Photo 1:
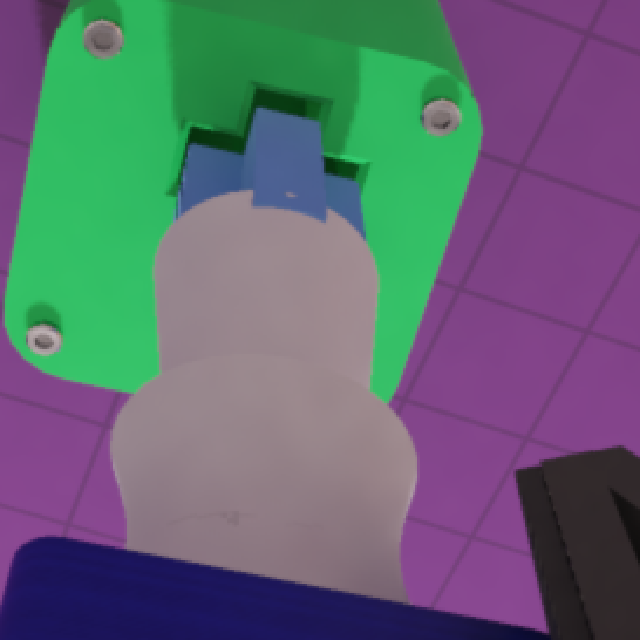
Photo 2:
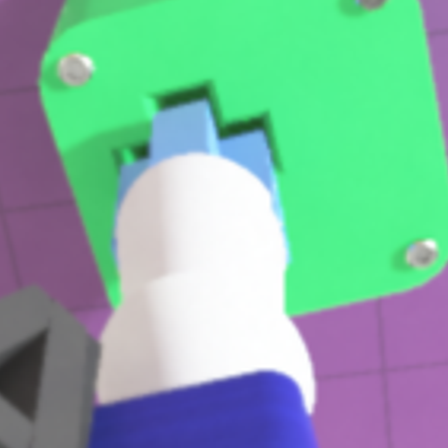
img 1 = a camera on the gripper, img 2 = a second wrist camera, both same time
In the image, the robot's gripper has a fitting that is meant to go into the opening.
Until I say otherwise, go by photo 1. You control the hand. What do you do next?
It's lined up and straight, so guide it straight in.
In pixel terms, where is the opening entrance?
[267, 178]
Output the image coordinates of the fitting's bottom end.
[267, 188]
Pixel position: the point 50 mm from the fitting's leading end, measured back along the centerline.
[264, 463]
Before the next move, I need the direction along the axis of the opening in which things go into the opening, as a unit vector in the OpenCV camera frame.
[0.01, -0.46, 0.89]
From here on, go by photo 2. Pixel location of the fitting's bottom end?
[198, 170]
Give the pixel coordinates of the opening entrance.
[198, 161]
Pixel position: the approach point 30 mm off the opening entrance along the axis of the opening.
[200, 268]
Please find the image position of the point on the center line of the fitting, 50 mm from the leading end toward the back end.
[205, 387]
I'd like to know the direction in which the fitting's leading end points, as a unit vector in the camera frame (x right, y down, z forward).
[-0.01, -0.45, 0.89]
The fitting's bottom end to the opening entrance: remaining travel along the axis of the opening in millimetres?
2.9 mm
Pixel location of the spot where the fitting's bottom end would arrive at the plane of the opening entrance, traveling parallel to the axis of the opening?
[198, 162]
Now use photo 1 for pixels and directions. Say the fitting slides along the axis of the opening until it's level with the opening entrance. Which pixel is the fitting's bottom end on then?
[267, 177]
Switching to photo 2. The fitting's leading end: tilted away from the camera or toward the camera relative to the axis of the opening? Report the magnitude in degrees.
0.0°
